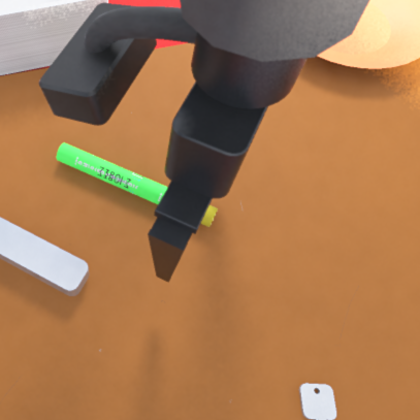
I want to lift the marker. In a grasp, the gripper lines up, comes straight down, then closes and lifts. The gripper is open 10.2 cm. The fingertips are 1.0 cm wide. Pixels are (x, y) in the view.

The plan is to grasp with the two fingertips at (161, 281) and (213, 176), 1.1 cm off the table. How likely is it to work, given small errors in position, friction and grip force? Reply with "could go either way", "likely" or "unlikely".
could go either way
